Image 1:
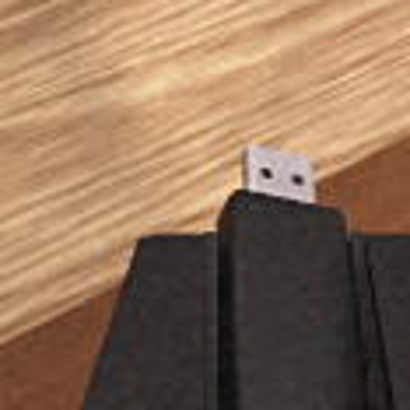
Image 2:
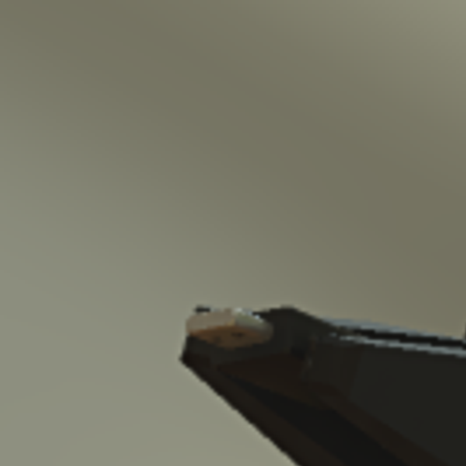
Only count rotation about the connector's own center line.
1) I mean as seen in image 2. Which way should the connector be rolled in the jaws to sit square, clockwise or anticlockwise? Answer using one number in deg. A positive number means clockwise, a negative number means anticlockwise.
18
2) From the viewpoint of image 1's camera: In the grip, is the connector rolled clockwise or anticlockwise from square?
clockwise
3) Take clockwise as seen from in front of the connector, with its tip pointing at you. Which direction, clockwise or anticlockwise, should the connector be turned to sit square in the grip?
clockwise
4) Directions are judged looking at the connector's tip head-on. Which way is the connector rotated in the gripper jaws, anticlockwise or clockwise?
anticlockwise
